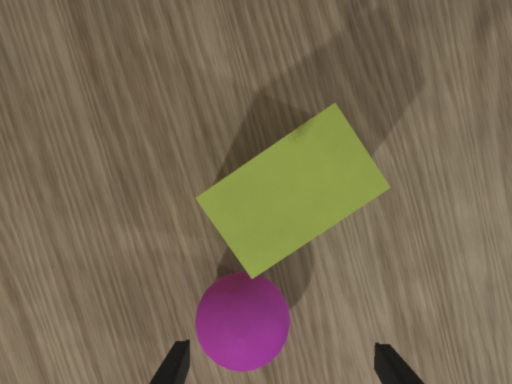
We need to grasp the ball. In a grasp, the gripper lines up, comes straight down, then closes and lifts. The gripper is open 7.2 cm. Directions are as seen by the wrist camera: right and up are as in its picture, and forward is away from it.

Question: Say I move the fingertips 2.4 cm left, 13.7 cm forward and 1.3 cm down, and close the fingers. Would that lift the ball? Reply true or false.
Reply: false

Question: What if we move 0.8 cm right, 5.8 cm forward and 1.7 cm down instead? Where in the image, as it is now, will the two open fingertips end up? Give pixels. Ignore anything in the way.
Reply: [223, 340] and [356, 342]

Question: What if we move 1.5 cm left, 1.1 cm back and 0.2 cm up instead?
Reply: [143, 359] and [341, 362]

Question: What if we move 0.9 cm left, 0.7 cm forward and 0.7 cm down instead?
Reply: [171, 363] and [347, 366]
